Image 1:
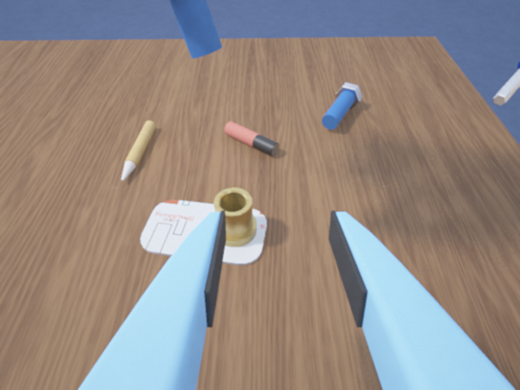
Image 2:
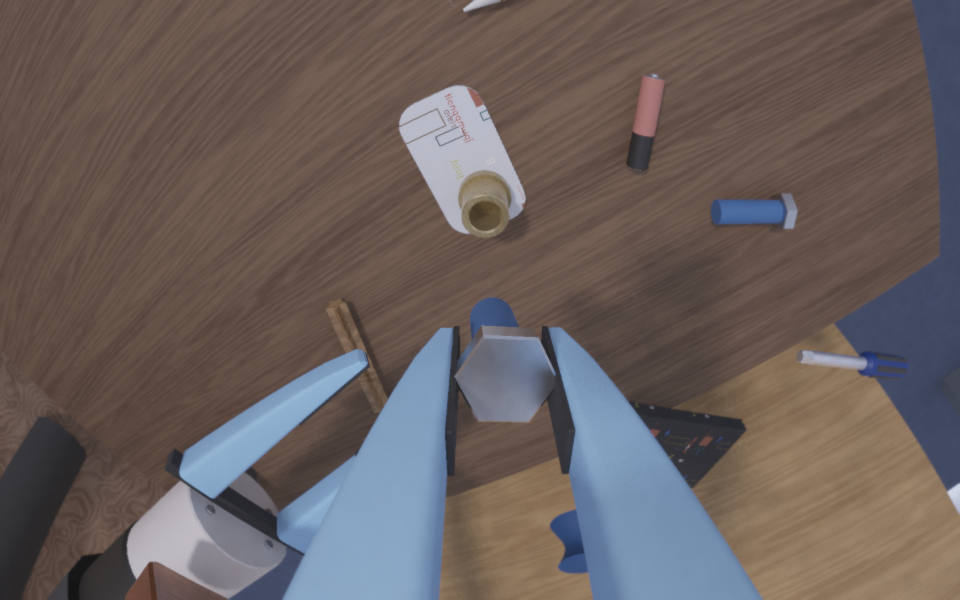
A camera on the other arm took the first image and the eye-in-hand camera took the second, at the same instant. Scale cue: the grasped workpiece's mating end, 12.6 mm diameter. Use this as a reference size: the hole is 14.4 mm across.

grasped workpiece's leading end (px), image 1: [206, 52]
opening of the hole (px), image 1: [232, 201]
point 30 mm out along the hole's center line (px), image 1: [228, 158]
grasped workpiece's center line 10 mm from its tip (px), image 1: [196, 25]
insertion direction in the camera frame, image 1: [0.01, 0.69, 0.73]
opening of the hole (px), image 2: [485, 217]
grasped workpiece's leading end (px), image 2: [491, 318]
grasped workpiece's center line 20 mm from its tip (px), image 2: [497, 340]
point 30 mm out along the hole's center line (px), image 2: [486, 251]
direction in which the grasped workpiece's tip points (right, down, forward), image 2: [-0.04, -0.24, 0.97]
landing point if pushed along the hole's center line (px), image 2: [486, 203]
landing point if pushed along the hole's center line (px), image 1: [224, 195]
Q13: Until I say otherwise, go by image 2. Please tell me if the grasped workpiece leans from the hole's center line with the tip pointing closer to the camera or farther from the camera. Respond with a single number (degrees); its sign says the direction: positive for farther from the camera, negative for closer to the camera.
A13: 22
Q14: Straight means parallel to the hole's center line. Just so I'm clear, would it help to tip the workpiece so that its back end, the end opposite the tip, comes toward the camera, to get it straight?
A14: No
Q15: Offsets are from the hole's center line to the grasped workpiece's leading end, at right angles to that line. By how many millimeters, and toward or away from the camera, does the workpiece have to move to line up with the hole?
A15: 6.3 mm away from the camera.
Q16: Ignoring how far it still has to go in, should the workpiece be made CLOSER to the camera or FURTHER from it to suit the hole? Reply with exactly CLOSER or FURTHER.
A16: FURTHER
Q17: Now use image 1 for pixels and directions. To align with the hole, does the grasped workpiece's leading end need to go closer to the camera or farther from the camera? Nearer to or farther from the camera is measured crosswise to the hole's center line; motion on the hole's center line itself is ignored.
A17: closer
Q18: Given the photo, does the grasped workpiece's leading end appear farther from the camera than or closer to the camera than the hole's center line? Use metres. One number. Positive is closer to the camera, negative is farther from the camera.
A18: -0.0046
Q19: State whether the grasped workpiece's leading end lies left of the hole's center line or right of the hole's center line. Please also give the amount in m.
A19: 0.0044 m left
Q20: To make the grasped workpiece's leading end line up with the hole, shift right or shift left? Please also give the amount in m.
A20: 0.0044 m right
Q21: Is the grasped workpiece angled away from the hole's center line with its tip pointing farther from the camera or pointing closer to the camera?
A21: closer
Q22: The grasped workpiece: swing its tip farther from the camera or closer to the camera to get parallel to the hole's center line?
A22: farther
